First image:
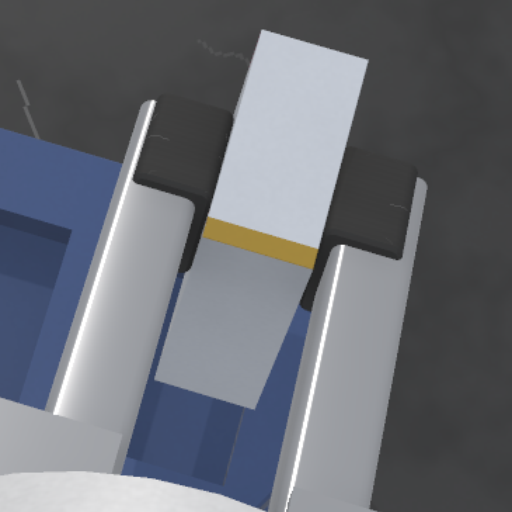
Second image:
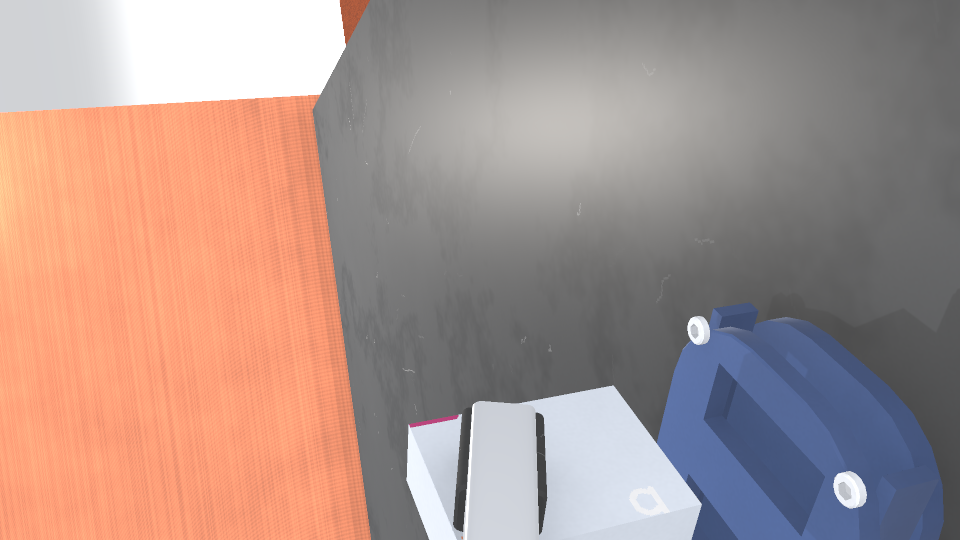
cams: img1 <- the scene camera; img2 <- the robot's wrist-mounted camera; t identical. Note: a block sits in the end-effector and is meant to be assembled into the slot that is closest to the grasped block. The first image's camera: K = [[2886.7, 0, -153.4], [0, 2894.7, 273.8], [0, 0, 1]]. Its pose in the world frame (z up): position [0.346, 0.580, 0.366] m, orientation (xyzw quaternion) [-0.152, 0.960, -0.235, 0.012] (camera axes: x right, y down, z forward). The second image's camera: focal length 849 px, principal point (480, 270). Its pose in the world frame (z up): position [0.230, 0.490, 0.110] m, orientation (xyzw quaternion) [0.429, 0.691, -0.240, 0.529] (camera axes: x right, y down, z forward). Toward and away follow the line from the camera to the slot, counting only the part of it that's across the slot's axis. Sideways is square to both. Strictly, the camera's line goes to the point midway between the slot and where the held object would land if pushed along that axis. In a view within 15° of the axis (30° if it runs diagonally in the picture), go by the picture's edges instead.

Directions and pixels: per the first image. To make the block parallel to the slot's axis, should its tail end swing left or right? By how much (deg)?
0°
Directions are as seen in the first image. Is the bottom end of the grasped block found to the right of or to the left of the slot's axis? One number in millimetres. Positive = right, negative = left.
0.5
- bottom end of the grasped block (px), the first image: (231, 296)
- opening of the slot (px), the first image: (199, 371)
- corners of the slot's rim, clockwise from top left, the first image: (176, 260), (277, 290), (224, 486), (119, 454)
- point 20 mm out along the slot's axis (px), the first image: (224, 304)
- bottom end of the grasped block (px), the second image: (647, 468)
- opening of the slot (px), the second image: (758, 445)
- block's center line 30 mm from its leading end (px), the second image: (482, 505)
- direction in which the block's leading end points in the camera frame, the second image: [0.94, -0.12, 0.32]
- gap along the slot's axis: 22.8 mm
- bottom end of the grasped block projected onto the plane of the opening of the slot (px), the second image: (758, 442)
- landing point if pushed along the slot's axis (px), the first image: (203, 372)
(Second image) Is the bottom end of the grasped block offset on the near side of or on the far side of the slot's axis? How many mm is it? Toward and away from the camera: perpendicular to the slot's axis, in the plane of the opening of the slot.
near side, 0.4 mm
